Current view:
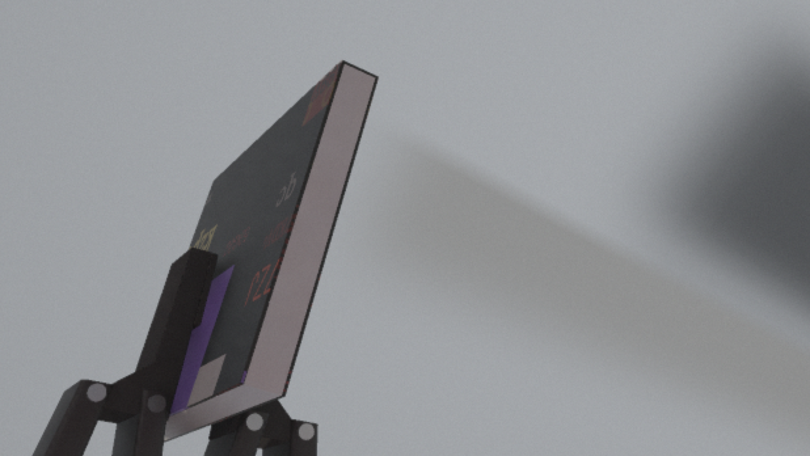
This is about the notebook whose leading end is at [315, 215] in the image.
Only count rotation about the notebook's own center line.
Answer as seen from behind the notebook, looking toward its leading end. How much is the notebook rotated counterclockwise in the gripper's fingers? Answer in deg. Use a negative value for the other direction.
5
